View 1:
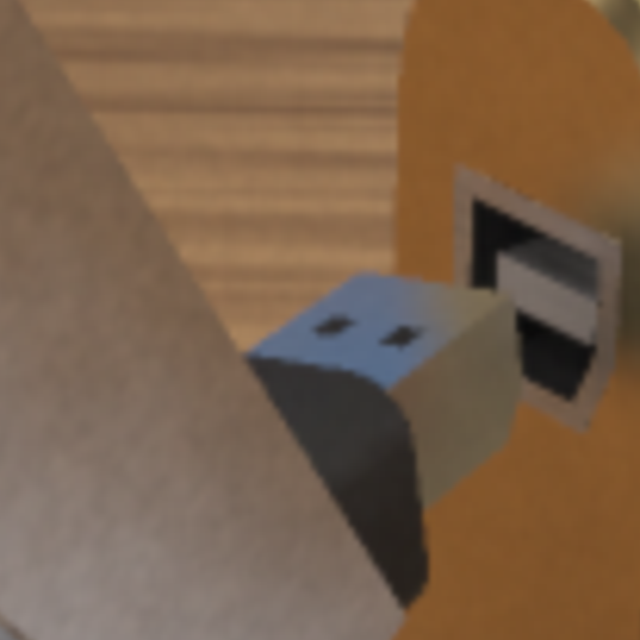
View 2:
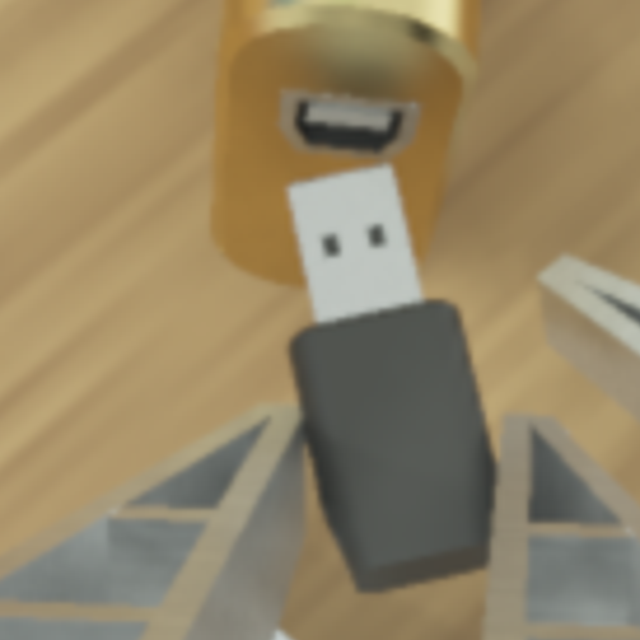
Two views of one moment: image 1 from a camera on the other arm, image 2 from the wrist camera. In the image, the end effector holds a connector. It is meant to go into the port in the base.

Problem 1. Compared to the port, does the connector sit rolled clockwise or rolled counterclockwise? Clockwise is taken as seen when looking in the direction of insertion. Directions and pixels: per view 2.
Counterclockwise

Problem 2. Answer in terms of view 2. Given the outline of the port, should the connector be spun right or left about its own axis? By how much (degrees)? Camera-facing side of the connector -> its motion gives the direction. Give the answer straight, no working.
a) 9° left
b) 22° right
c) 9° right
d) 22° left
c

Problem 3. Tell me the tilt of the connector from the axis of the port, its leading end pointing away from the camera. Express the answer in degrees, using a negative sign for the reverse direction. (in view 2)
-1

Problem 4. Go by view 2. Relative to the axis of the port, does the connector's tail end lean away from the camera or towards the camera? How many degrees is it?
1° away

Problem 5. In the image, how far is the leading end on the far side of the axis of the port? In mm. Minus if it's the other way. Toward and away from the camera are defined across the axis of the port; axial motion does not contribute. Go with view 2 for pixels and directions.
1

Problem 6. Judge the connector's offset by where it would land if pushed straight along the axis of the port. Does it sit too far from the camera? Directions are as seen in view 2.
Yes.

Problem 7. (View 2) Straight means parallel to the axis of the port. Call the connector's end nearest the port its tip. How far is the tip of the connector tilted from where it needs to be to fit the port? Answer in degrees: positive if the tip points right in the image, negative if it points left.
-16°

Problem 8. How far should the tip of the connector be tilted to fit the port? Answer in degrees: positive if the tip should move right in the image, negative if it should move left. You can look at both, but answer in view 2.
+16°
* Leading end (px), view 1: [447, 357]
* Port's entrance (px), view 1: [533, 305]
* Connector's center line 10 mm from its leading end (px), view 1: [323, 452]
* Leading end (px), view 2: [342, 192]
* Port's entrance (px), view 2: [347, 127]
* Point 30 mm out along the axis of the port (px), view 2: [318, 492]
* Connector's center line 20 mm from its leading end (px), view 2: [396, 432]
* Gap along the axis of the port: 5 mm
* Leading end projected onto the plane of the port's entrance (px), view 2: [346, 132]
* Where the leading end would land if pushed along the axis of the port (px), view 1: [532, 322]

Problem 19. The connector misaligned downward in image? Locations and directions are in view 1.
Yes

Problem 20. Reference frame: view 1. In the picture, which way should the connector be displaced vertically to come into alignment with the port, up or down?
Up
